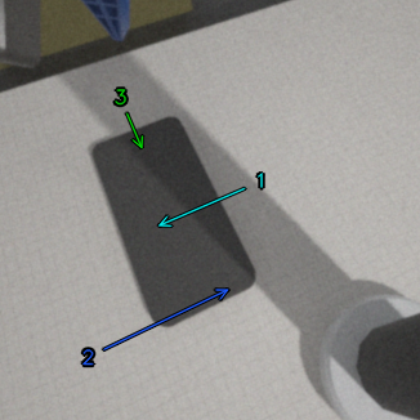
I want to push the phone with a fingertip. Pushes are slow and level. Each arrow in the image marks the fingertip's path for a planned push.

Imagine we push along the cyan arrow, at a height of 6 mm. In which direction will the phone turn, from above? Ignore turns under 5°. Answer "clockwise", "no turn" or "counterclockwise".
clockwise
